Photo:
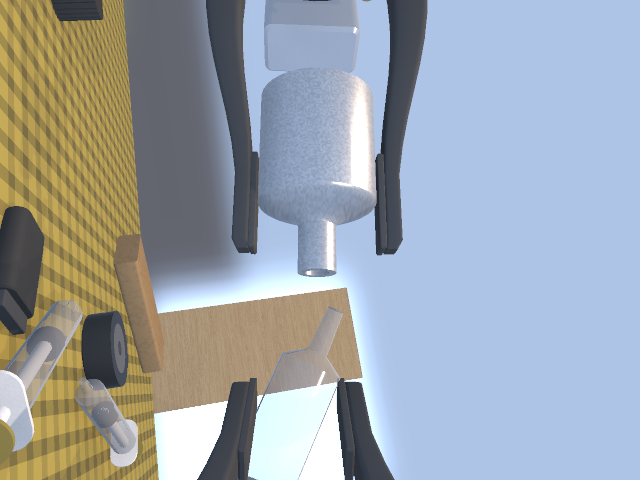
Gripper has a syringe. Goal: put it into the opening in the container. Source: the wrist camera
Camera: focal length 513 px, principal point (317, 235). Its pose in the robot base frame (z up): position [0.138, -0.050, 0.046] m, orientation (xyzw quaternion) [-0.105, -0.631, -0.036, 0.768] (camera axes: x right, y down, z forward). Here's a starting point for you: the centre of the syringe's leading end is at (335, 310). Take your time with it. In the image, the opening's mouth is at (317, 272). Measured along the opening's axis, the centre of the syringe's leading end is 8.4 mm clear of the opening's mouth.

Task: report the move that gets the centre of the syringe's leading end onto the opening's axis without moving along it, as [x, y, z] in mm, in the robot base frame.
[-0.6, -0.5, -4.1]
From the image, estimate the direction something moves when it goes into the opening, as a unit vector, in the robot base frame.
[-0.46, -0.87, 0.16]
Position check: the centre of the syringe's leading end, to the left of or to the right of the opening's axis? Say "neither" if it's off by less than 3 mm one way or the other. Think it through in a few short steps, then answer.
Tip at (335, 310), opening at (317, 272)
Gap along the axis ≈ 8.4 mm
Pushed straight in, it lands at (335, 273)
Its miss has a component of 18.1 px to the right
Scale that way ≈ 4.38 px/mm
Offset = 18.1 / 4.38 = 4.1 mm
Answer: Right
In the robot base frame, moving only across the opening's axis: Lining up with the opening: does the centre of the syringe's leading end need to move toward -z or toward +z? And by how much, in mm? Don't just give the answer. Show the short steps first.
Move to the right ≈ -4.1 mm, along [0.22, 0.07, 0.97]
Move away from the viewer ≈ -0.4 mm, along [-0.86, 0.48, 0.16]
z: -4.1 × 0.97 + -0.4 × 0.16 = -4.0 mm
Answer: -z, 4.0 mm
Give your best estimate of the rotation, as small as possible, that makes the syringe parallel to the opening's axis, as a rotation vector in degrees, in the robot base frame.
[20, -12, -6]
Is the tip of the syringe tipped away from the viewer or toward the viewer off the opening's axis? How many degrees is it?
Toward, 2°
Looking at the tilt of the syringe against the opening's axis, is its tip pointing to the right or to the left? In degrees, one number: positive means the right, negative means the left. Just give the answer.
24
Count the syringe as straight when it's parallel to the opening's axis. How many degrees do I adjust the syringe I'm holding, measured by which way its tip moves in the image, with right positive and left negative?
-24°
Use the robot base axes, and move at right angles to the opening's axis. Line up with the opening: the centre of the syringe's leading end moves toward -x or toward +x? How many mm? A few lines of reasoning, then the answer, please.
Move to the right ≈ -4.1 mm, along [0.22, 0.07, 0.97]
Move away from the viewer ≈ -0.4 mm, along [-0.86, 0.48, 0.16]
x: -4.1 × 0.22 + -0.4 × -0.86 = -0.6 mm
Answer: -x, 0.6 mm
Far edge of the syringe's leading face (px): (335, 311)
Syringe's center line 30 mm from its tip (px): (278, 440)
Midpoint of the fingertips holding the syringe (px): (297, 391)
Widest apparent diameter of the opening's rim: 24 px
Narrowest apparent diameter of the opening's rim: 5 px
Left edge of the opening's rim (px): (304, 273)
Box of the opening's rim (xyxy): [304, 270, 329, 275]
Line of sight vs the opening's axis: 77°
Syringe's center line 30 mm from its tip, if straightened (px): (337, 455)
